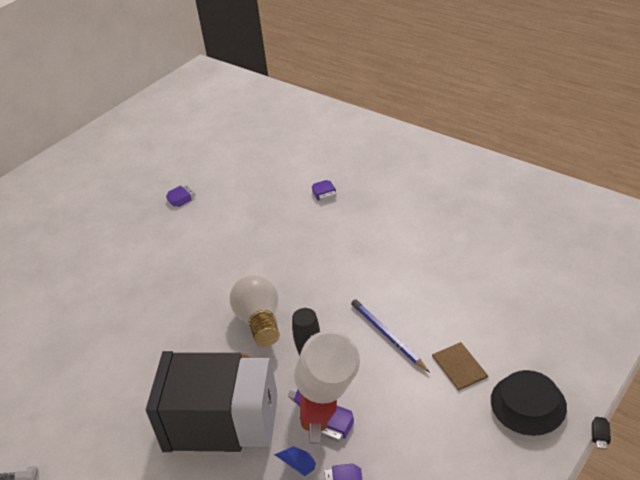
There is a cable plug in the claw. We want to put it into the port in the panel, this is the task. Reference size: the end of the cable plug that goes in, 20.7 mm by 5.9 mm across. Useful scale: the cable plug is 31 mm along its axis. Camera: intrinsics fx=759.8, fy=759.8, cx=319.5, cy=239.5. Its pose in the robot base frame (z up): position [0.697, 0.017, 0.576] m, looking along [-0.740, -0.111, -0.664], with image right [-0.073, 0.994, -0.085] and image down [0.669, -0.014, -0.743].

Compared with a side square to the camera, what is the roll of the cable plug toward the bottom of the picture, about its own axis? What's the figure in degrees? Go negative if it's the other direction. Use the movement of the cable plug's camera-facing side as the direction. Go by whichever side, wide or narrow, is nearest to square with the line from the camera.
-11
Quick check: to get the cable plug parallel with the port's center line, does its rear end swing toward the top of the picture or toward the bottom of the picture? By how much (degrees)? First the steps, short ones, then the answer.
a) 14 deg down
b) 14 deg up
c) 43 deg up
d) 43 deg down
Leading end at [291, 396]
10 mm back along its center line: [302, 399]
If it were straight, that would be at [303, 396]
The difference has a component of 2.9 px toward the bottom of the picture
At about 1.18 px/mm, that's 2.9 / 1.18 = 2.5 mm
Its rear end leans asin(2.5 / 10) = 14° that way, so its leading end points toward the top of the picture
=> b
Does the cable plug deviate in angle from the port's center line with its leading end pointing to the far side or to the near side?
Far side
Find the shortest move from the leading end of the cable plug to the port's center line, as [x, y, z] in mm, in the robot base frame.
[-0.2, 0.0, -1.0]
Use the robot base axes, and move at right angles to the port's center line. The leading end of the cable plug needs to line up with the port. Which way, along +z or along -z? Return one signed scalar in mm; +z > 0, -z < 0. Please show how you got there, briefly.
Move toward the bottom of the picture ≈ 0.4 mm, along [0.81, 0.00, -0.59]
Move to the far side ≈ 1.0 mm, along [-0.59, 0.00, -0.81]
z: 0.4 × -0.59 + 1.0 × -0.81 = -1.0 mm
=> -1.0
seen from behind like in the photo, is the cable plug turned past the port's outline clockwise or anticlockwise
anticlockwise
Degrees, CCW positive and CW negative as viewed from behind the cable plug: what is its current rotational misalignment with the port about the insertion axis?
22°
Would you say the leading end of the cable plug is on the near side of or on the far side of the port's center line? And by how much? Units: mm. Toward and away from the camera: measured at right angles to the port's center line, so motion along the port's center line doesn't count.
Can't tell exactly from this view: somewhere between 10.0 mm to the near side and 11.0 mm to the far side. A closer look or another angle would help.
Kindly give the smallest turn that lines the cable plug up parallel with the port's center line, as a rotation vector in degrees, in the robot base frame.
[-1, 0, 19]
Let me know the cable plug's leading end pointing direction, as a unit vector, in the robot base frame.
[-0.32, -0.95, -0.02]
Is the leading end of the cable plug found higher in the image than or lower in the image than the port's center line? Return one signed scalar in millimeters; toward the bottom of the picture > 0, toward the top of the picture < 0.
-0.4
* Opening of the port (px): [269, 396]
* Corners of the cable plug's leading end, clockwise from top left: [289, 390], [296, 396], [293, 402], [287, 396]
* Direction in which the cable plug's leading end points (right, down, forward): [-0.92, -0.19, 0.36]
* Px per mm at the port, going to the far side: 0.2
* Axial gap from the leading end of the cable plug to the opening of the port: 19.8 mm
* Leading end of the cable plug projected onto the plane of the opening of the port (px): [269, 396]
